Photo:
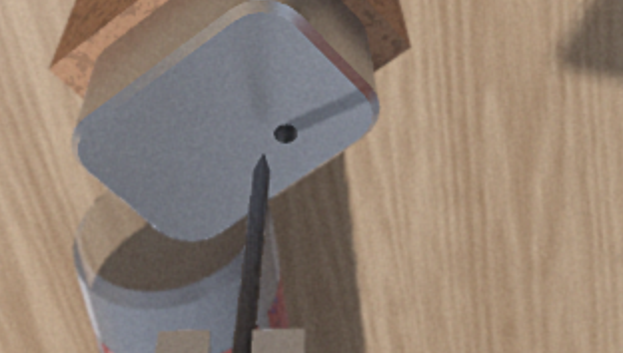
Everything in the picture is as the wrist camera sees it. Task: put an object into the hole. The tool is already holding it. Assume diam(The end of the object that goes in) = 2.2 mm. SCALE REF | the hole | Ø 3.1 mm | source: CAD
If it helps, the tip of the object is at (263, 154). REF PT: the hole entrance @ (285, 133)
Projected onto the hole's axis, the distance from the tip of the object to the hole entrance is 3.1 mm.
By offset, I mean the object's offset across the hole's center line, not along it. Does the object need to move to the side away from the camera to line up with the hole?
No
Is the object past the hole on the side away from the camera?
Yes
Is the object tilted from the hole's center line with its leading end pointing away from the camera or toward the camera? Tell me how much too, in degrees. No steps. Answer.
away, 2°
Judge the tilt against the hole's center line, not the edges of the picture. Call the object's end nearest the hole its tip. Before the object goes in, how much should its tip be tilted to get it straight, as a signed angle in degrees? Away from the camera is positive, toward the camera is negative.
-2°
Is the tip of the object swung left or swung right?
It's swung right.
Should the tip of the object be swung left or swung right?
It should be swung left.
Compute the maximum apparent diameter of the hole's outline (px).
24 px
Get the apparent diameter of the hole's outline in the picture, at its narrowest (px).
19 px
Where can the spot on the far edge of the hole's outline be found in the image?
(285, 143)
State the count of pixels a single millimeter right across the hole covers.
7.8
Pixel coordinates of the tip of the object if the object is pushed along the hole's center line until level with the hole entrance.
(263, 138)
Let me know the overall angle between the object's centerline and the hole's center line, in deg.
4°
